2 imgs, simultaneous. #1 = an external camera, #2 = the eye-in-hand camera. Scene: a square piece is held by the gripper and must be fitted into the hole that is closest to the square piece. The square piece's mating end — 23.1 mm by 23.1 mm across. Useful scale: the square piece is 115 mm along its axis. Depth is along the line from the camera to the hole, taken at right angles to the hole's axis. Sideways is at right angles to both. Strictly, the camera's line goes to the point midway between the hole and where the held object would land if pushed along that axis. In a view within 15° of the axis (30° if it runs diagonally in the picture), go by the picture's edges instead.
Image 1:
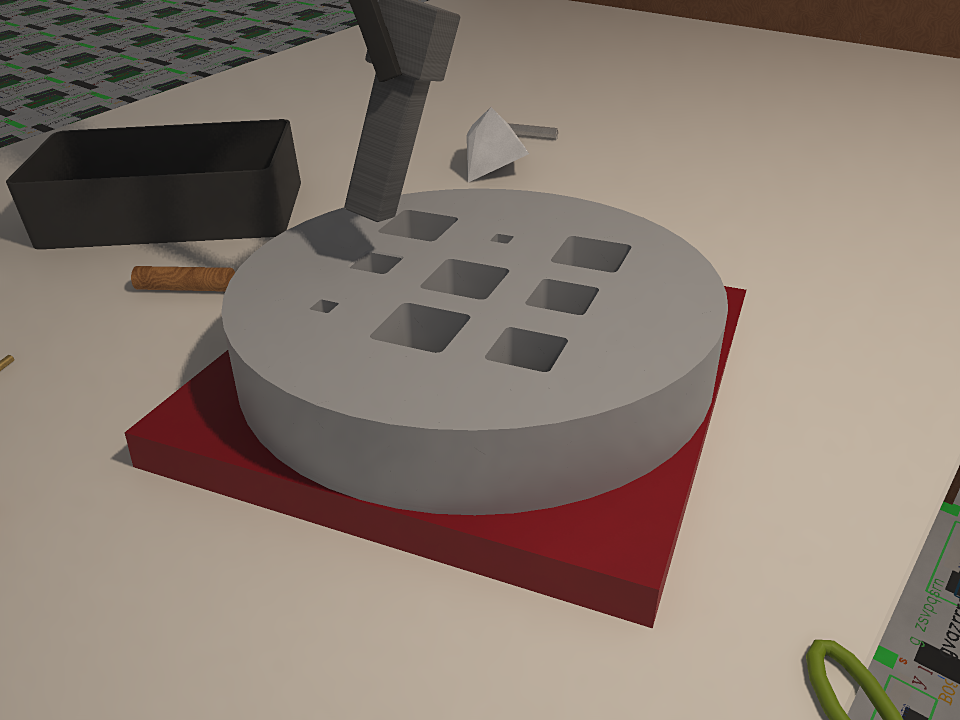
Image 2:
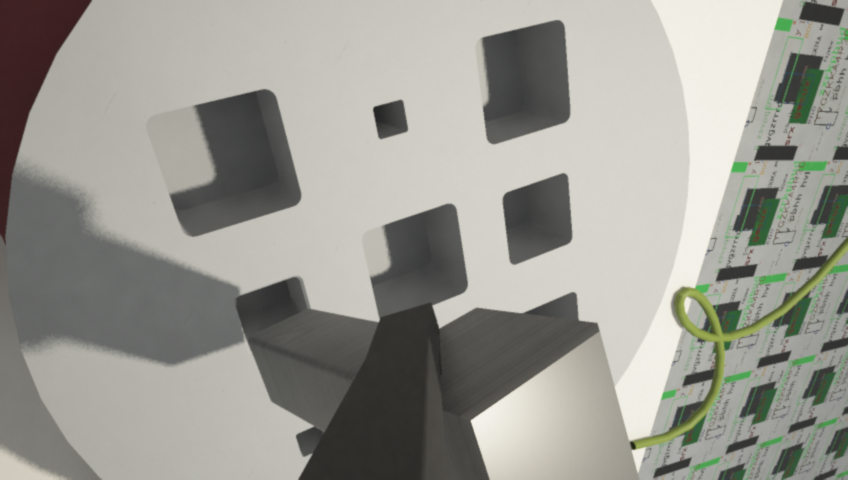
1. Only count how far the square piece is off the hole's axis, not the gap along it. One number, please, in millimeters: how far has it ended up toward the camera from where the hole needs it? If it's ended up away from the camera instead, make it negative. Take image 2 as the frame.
+1 mm
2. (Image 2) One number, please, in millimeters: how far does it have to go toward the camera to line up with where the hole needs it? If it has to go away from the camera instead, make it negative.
-1 mm
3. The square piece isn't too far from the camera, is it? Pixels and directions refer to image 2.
No, it isn't.
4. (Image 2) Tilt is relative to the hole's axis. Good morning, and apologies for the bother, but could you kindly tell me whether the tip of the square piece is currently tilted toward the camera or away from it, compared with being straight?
Away
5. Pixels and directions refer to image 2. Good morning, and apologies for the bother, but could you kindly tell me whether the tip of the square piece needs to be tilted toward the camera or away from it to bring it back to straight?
Toward
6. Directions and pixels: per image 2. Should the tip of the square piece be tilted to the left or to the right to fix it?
The tip should be tilted to the right.
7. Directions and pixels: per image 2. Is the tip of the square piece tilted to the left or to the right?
The tip is tilted to the left.
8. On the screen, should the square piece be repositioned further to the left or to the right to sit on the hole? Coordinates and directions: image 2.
It should be repositioned further to the right.
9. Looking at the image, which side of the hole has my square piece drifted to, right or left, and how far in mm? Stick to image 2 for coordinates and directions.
Left, 2 mm
